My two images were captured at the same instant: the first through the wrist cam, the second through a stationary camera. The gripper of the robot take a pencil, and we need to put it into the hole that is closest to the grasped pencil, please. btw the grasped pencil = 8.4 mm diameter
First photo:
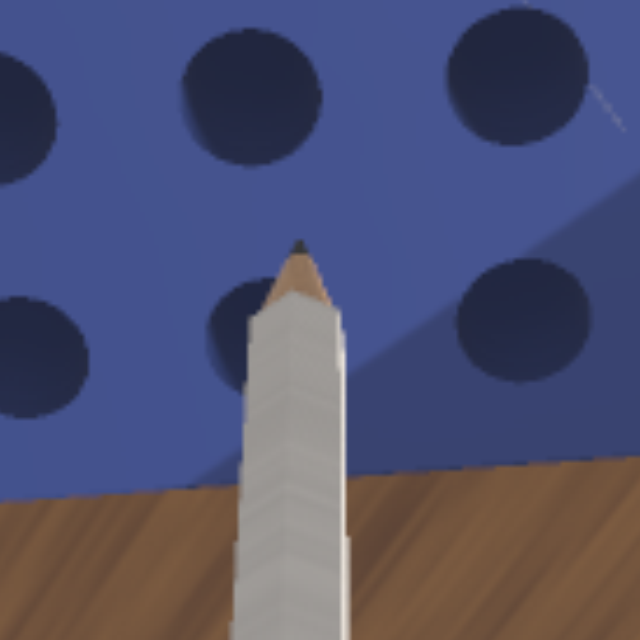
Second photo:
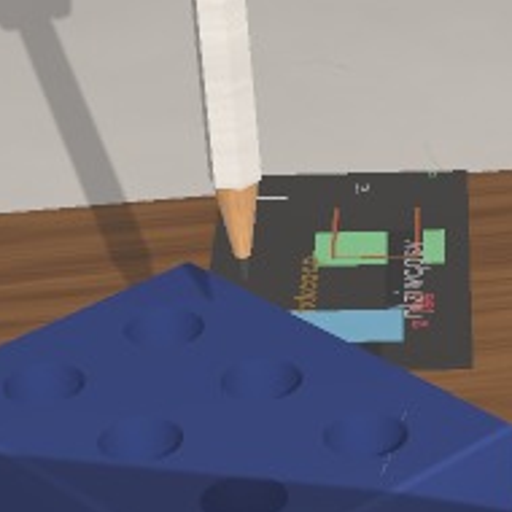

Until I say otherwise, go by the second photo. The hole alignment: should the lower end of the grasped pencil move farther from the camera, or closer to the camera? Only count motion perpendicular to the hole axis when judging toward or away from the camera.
Farther

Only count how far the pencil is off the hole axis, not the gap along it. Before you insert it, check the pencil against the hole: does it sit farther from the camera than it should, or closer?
Closer

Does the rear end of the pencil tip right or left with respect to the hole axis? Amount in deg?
Left, 1 degree
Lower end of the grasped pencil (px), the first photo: [300, 244]
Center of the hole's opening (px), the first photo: [250, 98]
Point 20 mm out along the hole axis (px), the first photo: [248, 182]
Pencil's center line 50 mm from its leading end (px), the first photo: [292, 545]
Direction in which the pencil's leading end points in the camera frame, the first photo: [0.02, -0.56, 0.83]
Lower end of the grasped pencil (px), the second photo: [245, 279]
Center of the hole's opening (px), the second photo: [261, 379]
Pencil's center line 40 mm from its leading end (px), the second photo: [222, 44]
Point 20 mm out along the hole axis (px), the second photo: [253, 272]
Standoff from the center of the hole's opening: 22 mm
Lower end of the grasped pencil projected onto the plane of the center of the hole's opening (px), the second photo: [253, 400]
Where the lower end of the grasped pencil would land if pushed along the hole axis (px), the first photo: [297, 147]

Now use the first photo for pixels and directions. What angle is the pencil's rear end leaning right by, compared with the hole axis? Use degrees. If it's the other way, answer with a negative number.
-1
